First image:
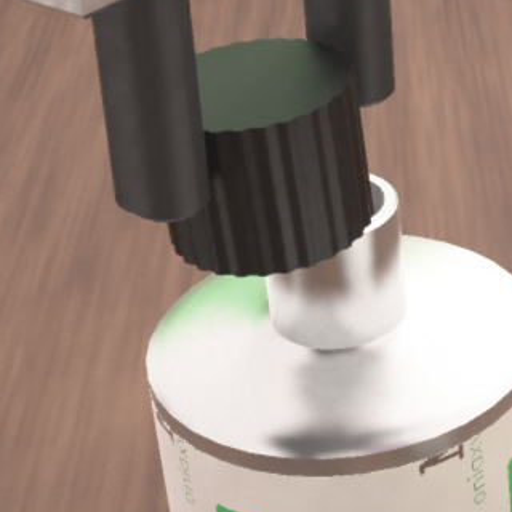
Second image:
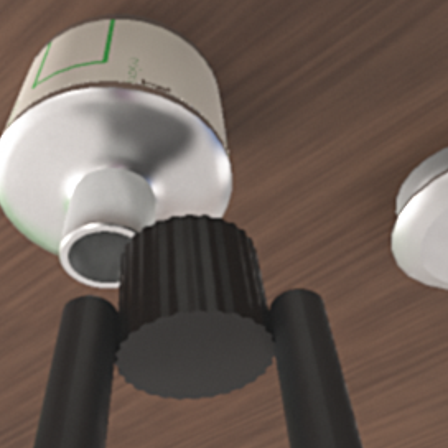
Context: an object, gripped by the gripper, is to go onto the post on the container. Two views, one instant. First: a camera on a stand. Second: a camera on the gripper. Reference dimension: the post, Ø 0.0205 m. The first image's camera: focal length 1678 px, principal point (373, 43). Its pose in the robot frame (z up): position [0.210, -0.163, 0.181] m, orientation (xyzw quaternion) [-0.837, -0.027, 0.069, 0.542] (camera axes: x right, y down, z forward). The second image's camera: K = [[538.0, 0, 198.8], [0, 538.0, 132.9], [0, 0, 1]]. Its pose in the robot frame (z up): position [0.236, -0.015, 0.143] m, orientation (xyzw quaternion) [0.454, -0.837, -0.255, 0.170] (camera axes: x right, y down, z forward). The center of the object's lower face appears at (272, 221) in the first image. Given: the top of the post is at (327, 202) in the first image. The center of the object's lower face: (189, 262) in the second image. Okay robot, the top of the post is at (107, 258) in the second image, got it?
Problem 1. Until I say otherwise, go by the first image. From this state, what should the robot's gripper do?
Shift the object 7.8 mm right and 16.9 mm to the far side. Then push it straight on.
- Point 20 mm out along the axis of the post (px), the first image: (313, 77)
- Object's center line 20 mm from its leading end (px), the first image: (249, 87)
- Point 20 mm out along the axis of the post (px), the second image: (97, 340)
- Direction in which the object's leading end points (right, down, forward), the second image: [-0.08, -0.60, 0.80]
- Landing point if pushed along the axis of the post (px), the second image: (187, 234)
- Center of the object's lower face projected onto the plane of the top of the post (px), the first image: (278, 270)
